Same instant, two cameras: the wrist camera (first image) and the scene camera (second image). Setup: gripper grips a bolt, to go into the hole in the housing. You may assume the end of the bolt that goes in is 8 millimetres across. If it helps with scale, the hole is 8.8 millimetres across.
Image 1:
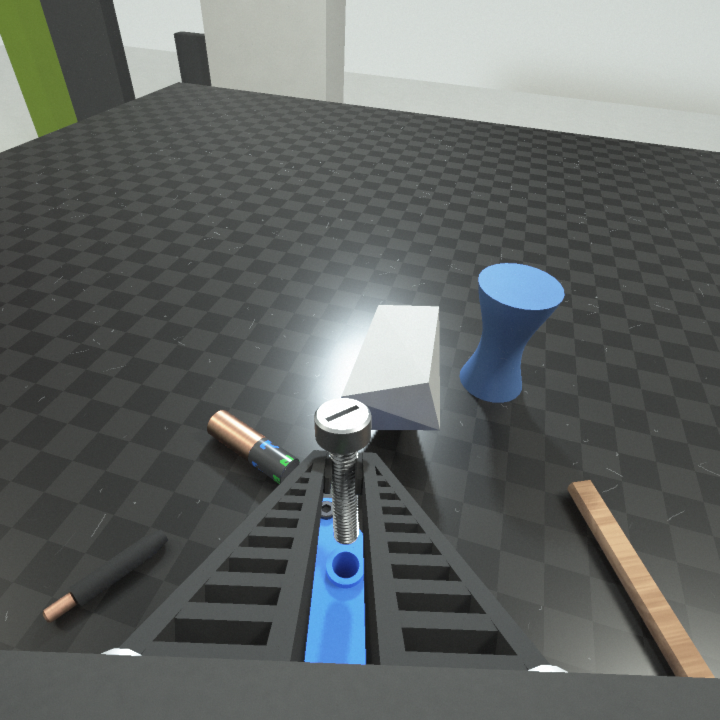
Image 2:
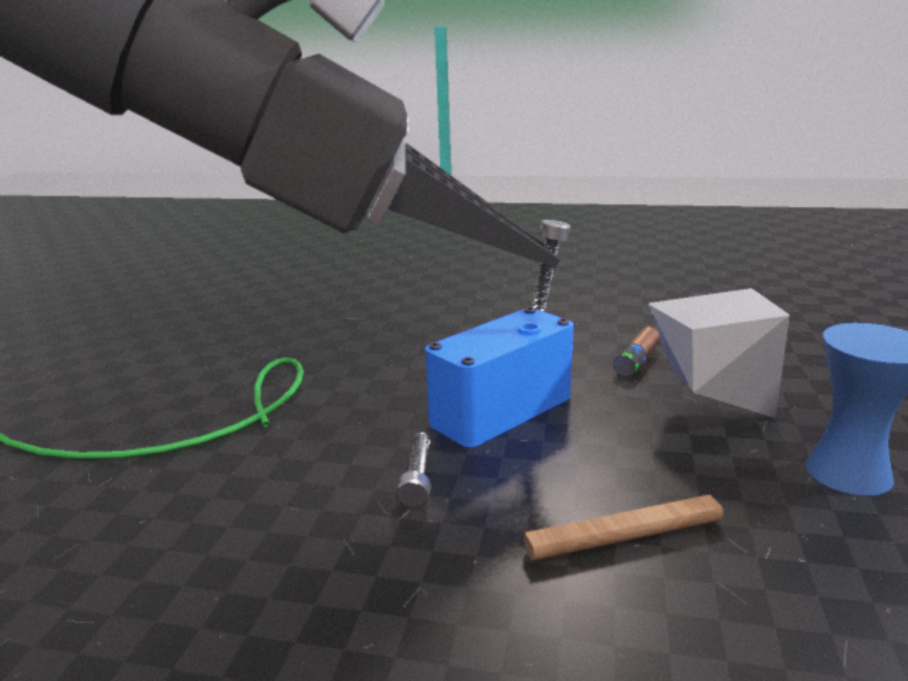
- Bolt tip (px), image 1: [346, 535]
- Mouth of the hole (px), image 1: [345, 564]
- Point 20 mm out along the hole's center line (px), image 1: [347, 532]
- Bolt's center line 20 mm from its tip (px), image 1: [344, 488]
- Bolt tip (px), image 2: [538, 308]
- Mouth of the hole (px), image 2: [529, 326]
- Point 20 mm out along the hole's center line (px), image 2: [529, 292]
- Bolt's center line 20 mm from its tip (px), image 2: [545, 273]
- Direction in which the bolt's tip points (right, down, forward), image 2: [-0.16, 0.93, 0.33]
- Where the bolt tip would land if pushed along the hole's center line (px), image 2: [537, 325]
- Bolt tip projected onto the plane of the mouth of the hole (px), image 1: [345, 550]

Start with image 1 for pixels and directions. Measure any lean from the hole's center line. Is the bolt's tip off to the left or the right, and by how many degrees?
The right, 4°

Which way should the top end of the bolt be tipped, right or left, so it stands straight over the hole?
It should be tipped right.

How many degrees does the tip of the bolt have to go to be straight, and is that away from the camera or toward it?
11°, away from the camera

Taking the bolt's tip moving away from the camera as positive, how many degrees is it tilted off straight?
-11°

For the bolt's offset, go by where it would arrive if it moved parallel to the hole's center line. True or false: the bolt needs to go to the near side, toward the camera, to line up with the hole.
True

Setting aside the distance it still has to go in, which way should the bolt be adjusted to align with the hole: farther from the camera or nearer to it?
Nearer
